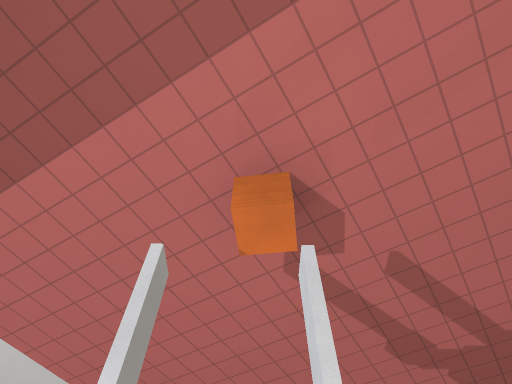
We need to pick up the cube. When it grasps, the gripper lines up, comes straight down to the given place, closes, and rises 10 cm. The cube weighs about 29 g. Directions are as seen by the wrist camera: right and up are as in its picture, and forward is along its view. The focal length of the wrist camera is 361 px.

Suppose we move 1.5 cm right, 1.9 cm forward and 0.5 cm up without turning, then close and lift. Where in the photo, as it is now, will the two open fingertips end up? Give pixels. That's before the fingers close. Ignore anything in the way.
(205, 242) and (324, 242)

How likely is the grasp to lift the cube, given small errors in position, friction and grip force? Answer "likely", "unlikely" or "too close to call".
unlikely

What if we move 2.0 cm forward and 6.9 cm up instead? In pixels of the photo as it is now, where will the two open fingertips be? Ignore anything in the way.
(176, 116) and (295, 117)

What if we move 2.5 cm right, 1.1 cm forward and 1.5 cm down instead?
(223, 284) and (348, 285)

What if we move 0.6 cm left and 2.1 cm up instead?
(153, 212) and (286, 214)

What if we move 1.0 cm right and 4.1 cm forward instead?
(202, 245) and (309, 246)

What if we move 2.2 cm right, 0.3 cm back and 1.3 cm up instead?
(213, 231) and (349, 232)

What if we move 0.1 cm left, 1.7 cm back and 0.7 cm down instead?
(154, 282) and (303, 283)
